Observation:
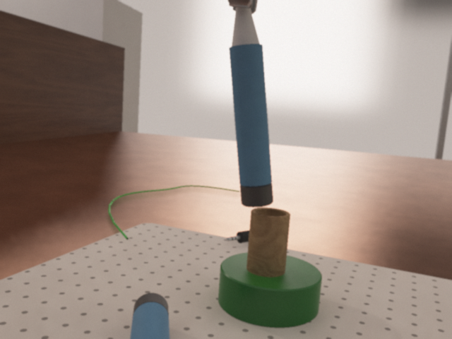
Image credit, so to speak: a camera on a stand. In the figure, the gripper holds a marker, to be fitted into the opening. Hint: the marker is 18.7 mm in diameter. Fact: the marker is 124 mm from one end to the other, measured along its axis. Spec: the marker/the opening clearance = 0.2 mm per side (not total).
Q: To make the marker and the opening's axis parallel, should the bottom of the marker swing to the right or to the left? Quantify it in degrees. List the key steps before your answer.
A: Bottom at (257, 203)
50 mm back along its center line: (251, 117)
If it were straight, that would be at (264, 117)
The difference has a component of 13.3 px to the left
At about 1.78 px/mm, that's 13.3 / 1.78 = 7.5 mm
Its upper end leans asin(7.5 / 50) = 9° that way, so its bottom points to the right
=> 9 deg left

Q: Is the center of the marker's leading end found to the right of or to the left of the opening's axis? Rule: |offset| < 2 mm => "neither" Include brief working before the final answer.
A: Bottom at (257, 203), opening at (270, 211)
Gap along the axis ≈ 6.7 mm
Pushed straight in, it lands at (256, 215)
Its miss has a component of 13.9 px to the left
Scale that way ≈ 1.69 px/mm
Offset = 13.9 / 1.69 = 8.2 mm
=> left
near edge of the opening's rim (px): (270, 215)
